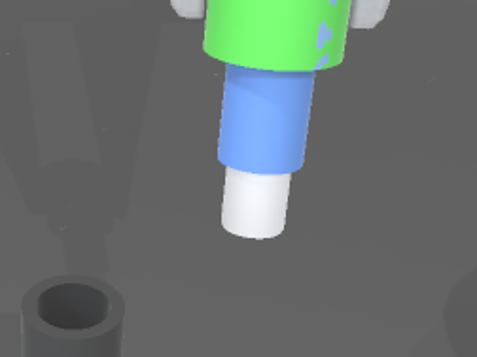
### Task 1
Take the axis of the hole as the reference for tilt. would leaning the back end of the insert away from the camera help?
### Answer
no

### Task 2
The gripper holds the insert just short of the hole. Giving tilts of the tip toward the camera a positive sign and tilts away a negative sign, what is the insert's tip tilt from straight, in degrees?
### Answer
+11°

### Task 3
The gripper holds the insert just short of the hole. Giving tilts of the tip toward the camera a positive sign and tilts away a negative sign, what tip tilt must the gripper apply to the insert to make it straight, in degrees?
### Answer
-11°

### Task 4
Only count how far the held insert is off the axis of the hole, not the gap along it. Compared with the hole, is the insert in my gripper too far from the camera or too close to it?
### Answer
It's too far from the camera.

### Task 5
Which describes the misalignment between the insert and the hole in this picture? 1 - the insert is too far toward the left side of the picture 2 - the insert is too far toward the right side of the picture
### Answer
2

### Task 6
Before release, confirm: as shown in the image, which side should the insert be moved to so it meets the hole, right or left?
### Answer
Left
